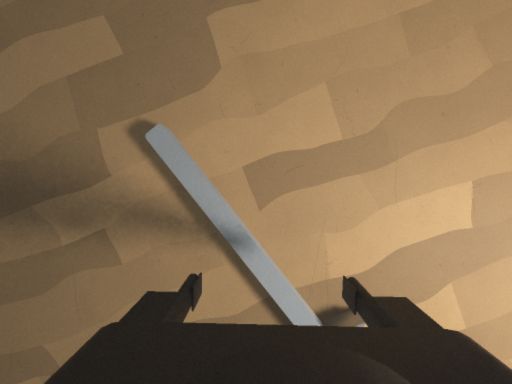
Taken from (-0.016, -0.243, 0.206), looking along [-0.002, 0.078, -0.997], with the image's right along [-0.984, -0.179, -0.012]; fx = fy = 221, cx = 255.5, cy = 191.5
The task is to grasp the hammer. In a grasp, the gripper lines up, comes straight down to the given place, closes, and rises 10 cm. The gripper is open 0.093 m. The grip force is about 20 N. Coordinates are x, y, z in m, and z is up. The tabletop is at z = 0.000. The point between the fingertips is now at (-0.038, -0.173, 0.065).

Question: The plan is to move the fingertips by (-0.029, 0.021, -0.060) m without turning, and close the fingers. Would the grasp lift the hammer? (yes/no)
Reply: yes

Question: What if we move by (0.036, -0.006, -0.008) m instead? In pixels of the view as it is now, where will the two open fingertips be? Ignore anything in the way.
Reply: (156, 260) and (289, 262)

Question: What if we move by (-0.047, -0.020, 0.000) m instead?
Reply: (277, 266) and (420, 269)

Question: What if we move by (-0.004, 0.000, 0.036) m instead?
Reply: (192, 319) and (378, 324)

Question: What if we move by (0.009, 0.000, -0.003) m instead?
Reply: (190, 278) and (327, 281)

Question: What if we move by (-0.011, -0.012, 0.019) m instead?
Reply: (215, 282) and (379, 286)

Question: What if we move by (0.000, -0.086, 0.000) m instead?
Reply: (223, 155) and (370, 157)

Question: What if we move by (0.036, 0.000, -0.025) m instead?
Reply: (164, 258) and (284, 261)

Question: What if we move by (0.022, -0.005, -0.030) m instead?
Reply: (185, 253) and (302, 256)
